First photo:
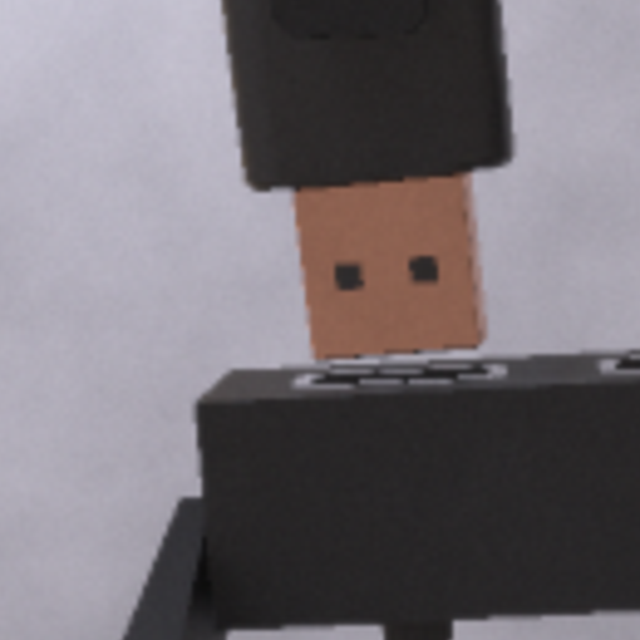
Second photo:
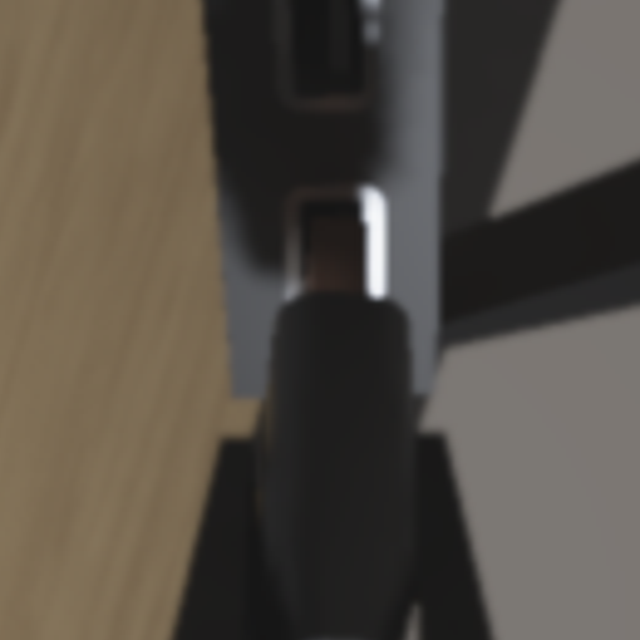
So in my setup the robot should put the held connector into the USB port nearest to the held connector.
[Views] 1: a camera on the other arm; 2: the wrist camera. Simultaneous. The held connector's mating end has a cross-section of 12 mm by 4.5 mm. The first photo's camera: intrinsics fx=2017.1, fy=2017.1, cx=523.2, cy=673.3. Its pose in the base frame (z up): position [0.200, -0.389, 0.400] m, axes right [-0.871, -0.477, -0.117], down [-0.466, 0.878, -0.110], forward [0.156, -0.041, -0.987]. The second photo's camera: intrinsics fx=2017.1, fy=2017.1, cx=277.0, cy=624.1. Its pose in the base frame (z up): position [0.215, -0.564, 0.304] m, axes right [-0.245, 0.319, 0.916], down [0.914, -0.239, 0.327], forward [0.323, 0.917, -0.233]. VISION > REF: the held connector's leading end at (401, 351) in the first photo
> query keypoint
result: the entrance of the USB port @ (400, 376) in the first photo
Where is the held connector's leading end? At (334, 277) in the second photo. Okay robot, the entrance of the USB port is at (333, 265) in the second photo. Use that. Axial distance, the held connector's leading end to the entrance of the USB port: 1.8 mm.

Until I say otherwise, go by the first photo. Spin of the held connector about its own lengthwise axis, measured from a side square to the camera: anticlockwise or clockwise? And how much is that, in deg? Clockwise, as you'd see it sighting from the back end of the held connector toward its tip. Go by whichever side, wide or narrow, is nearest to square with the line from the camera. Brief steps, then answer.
Across its tip, its midline runs from (319, 358) to (484, 344)
Square to the camera, that would run from (317, 360) to (485, 342)
So it's rolled about 11° clockwise
=> clockwise, 11 degrees
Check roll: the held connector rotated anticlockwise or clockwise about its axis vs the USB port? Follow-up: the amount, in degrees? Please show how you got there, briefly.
Across its tip, its midline runs from (319, 358) to (484, 344)
Matched to the USB port, that would run from (317, 359) to (485, 343)
So it's rolled about 7° clockwise
=> clockwise, 7 degrees
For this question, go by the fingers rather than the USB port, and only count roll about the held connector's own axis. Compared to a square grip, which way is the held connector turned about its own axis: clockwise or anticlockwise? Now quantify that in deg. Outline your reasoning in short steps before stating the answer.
Across its tip, its midline runs from (319, 358) to (484, 344)
Square in the fingers, that would run from (317, 359) to (485, 343)
So it's rolled about 7° clockwise
=> clockwise, 7 degrees
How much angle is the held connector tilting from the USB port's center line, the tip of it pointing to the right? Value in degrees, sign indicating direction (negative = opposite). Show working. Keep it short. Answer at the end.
Tip at (401, 351)
20 mm back along its center line: (368, 58)
If it were straight, that would be at (382, 57)
The difference has a component of 13.8 px to the left
At about 14.68 px/mm, that's 13.8 / 14.68 = 0.9 mm
Its back end leans asin(0.9 / 20) = 3° that way, so its tip points to the right
=> 3
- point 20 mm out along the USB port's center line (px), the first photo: (381, 84)
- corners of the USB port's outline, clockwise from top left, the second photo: (297, 199), (365, 197), (367, 328), (303, 330)
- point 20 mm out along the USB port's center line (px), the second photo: (333, 433)
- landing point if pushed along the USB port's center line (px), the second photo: (334, 264)
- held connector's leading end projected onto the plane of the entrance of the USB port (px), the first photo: (403, 376)
